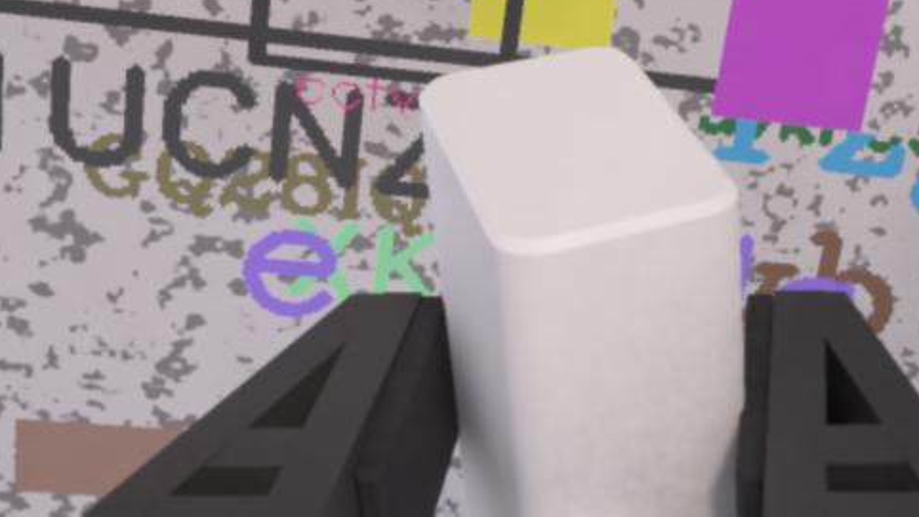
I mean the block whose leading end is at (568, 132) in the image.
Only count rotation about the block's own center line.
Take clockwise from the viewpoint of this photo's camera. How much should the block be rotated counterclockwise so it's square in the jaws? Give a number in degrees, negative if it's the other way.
-24
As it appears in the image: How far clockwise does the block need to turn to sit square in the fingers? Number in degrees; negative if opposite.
24
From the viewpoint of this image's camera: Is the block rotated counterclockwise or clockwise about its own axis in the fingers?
counterclockwise
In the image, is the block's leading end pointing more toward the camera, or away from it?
toward
